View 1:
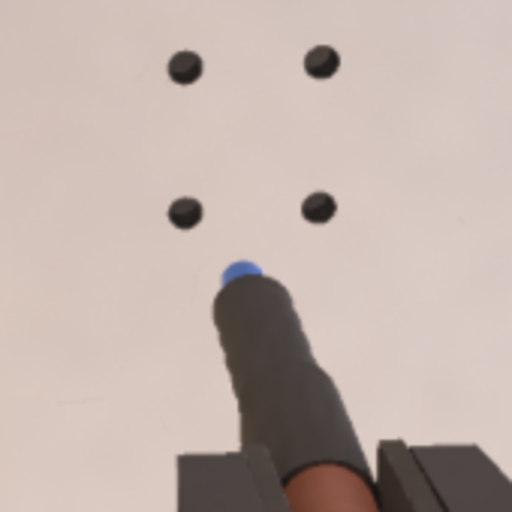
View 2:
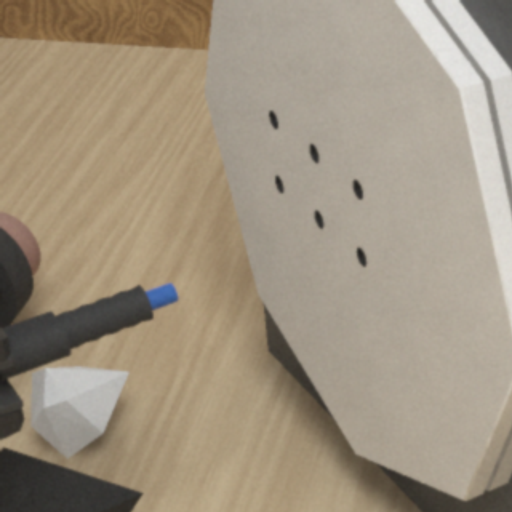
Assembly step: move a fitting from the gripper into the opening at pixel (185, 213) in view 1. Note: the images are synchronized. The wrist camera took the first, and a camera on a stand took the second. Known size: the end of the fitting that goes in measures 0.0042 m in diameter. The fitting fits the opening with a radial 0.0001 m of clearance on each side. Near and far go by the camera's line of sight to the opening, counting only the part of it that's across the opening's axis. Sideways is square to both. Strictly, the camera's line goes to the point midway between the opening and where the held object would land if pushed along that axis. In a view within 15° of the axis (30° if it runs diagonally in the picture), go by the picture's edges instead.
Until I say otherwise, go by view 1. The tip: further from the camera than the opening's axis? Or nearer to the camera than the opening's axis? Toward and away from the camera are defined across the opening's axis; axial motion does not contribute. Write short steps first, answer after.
View 1: tip at (242, 279), opening at (185, 213)
View 2: tip at (173, 292), opening at (361, 257)
Let g be the gap along the axis, d the offset away from view 1's camera, and s the offset to the right in view 1
s ≈ 3.0 mm
In view 1 it looks 7.7 mm out along the axis: 0.43 g + 0.9 d - 0.02 s = 7.7
In view 2 it looks 38.8 mm out along the axis: 0.92 g - 0.39 d - 0.1 s = 38.8
Solving: g = 38.4 mm, d = -9.7 mm
Answer: nearer
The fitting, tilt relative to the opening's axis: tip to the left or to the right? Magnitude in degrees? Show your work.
Tip at (242, 279)
30 mm back along its center line: (301, 455)
If it were straight, that would be at (317, 454)
The difference has a component of 14.4 px to the left
At about 12.91 px/mm, that's 14.4 / 12.91 = 1.1 mm
Its back end leans asin(1.1 / 30) = 2° that way, so its tip points to the right
Answer: 2 degrees right
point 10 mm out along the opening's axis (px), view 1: (199, 248)
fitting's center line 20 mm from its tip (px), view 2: (81, 325)
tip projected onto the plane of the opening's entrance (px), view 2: (338, 238)
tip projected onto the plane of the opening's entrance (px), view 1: (180, 135)
